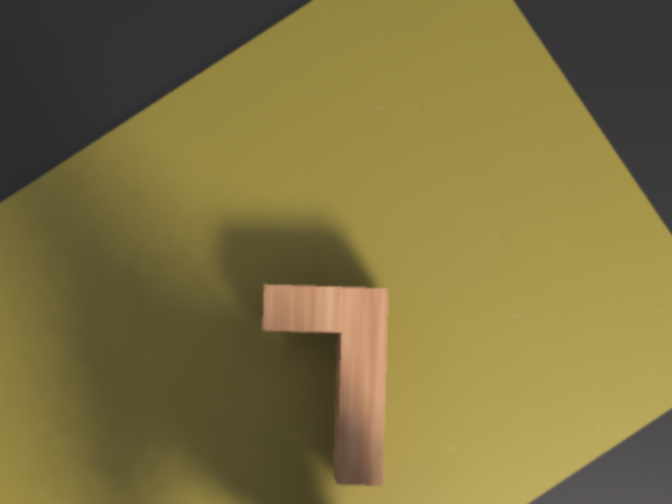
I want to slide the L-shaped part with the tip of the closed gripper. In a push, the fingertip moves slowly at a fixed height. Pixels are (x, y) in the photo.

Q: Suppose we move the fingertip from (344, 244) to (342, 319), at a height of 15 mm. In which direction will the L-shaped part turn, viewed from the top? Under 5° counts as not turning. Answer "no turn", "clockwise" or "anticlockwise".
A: no turn
